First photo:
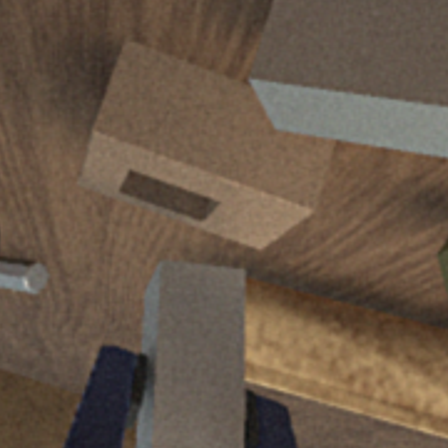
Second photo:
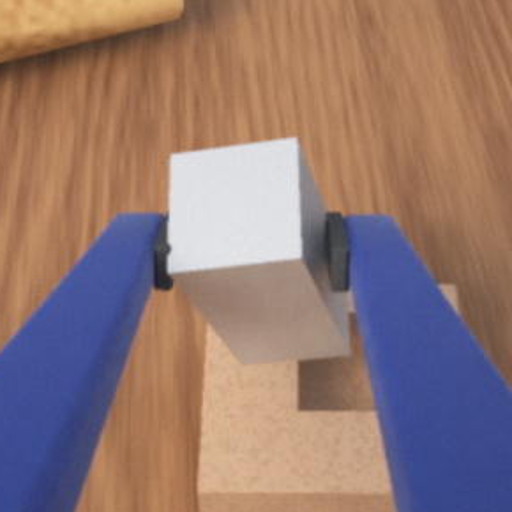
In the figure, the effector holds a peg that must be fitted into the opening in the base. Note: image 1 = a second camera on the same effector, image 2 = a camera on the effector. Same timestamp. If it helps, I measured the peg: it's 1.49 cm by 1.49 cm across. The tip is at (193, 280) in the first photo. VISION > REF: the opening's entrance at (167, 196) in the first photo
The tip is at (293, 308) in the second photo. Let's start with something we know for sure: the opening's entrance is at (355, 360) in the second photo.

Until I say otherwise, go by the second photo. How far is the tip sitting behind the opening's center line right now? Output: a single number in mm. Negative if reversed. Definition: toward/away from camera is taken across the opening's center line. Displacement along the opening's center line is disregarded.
-0.9
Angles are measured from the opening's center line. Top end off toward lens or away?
toward
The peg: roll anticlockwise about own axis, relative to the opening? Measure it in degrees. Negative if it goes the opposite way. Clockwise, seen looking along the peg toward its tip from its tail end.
0
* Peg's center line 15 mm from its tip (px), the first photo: (191, 361)
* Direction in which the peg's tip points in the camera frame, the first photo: [0.02, -0.89, 0.45]
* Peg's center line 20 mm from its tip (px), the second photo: (259, 249)
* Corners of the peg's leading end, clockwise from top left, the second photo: (241, 265), (344, 253), (350, 355), (241, 365)
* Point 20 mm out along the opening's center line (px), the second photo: (363, 277)
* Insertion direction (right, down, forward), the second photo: [0.00, 0.67, 0.74]
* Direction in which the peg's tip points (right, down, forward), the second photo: [0.23, 0.45, 0.86]
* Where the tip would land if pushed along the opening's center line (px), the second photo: (292, 360)
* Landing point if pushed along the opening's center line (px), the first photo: (215, 213)
